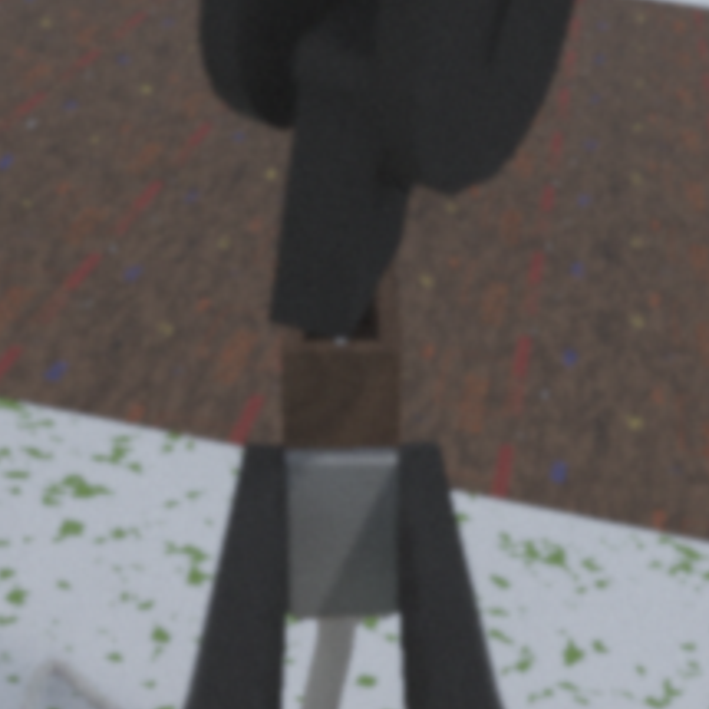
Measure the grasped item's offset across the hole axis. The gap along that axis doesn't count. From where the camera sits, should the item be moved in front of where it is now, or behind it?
behind
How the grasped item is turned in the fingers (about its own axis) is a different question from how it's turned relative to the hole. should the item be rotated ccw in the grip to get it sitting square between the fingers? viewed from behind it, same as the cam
no
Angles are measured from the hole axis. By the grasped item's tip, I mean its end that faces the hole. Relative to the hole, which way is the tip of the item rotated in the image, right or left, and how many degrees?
Left, 8 degrees
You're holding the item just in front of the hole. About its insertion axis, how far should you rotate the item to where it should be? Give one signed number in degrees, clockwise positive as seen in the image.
-14°
